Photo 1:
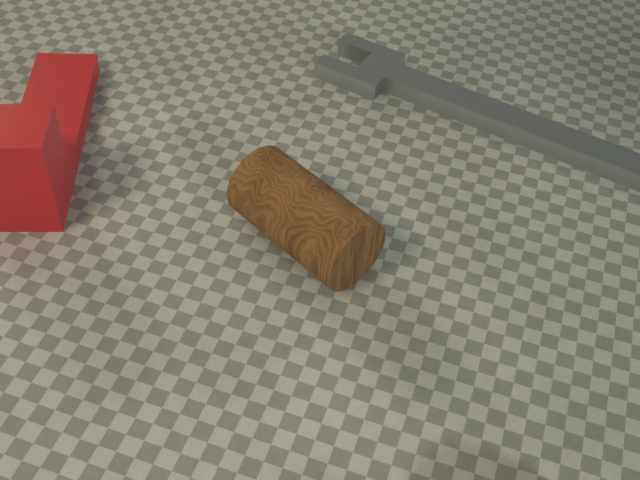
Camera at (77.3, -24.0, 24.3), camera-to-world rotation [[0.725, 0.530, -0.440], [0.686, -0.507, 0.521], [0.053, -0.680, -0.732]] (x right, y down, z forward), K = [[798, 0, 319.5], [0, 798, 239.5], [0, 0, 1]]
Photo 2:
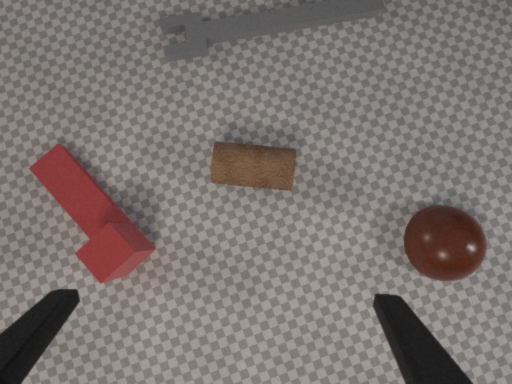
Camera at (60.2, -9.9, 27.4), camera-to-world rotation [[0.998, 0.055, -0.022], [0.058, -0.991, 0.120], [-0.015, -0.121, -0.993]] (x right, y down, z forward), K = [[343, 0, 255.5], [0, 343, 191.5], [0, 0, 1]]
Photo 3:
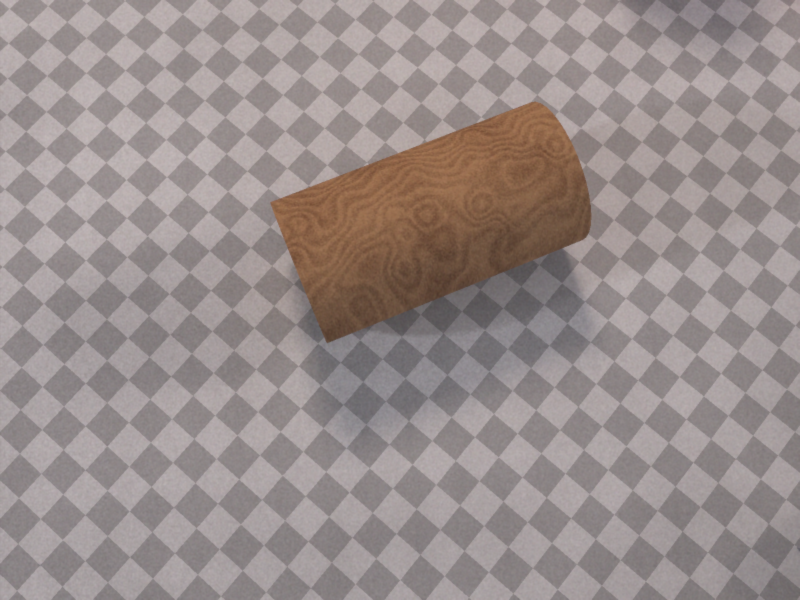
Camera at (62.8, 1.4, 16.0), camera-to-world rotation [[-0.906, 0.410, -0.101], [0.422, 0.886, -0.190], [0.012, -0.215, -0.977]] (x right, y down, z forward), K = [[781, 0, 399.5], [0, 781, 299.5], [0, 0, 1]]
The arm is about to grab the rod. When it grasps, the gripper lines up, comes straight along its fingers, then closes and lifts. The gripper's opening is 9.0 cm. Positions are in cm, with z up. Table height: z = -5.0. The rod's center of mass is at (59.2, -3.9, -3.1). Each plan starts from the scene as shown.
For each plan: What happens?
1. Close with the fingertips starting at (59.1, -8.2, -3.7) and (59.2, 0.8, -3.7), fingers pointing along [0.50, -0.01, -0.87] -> It's held firmly, and lifts cleanly.
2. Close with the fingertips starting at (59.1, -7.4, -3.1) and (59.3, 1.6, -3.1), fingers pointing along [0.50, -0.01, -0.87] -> It's held firmly, and lifts cleanly.
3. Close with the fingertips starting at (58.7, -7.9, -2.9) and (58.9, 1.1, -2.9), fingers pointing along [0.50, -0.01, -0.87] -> It's held firmly, and lifts cleanly.
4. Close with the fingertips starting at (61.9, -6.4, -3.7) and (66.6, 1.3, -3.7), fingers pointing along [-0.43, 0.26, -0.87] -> A finger catches its edge, and pushes it aside.
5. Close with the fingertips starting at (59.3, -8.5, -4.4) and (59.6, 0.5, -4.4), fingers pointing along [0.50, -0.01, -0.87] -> It's held firmly, and lifts cleanly.
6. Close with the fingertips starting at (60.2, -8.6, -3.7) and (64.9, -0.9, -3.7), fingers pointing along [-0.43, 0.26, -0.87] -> It slips out as the fingers close.
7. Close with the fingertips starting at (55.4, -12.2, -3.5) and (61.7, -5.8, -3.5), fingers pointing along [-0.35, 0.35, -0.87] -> A finger hits the rod on the way in.
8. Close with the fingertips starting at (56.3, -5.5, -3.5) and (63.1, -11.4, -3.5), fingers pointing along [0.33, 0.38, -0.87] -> A finger hits the rod on the way in.
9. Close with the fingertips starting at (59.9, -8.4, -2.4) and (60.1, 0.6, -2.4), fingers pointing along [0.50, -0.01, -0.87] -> It's held firmly, and lifts cleanly.
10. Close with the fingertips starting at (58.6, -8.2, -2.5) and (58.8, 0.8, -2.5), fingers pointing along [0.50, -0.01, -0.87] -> It's held firmly, and lifts cleanly.
